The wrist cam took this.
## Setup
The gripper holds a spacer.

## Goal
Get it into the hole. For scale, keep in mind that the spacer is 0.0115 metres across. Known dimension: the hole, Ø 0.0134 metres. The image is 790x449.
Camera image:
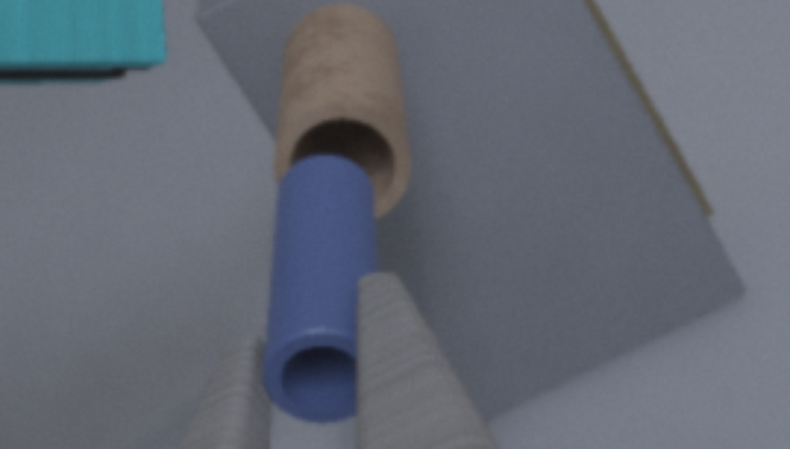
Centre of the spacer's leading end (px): (325, 197)
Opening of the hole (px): (342, 166)
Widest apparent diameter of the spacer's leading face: 97 px
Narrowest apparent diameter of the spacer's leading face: 82 px
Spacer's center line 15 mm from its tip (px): (323, 284)
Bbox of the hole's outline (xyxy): [289, 118, 395, 212]
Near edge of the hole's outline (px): (342, 118)
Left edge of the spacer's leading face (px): (276, 196)
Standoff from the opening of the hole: 9.3 mm
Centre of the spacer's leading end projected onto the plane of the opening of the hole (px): (326, 155)
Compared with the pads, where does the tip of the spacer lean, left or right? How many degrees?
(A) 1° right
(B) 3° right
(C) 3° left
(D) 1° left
B
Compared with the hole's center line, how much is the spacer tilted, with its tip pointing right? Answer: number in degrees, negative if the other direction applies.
0
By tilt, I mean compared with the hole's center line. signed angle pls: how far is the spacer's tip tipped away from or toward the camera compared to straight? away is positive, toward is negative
-4°
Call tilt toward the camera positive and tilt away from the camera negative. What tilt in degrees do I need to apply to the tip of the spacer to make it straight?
-4°
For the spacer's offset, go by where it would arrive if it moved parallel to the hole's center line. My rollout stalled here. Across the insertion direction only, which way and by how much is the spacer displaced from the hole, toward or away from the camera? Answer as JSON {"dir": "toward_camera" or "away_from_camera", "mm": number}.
{"dir": "toward_camera", "mm": 1.4}
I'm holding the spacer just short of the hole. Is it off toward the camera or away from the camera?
It's off toward the camera.
